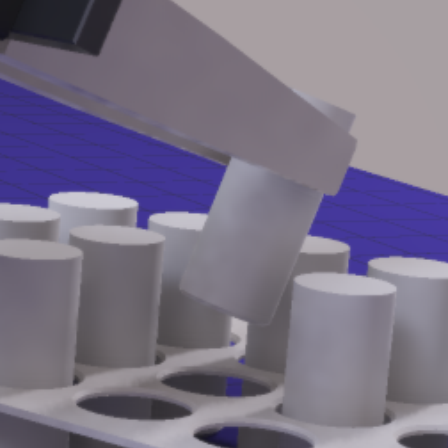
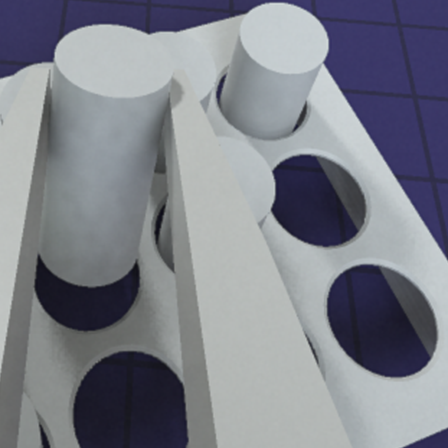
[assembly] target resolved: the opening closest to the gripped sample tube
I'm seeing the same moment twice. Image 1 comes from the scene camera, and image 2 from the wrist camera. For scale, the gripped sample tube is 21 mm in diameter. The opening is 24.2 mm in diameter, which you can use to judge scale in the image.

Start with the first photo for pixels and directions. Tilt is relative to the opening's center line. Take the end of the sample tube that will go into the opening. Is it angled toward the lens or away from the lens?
Toward the lens
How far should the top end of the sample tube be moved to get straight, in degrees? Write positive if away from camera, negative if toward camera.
-7.9°
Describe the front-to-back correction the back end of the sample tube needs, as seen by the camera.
Leaning toward the camera
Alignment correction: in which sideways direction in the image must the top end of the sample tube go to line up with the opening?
Left
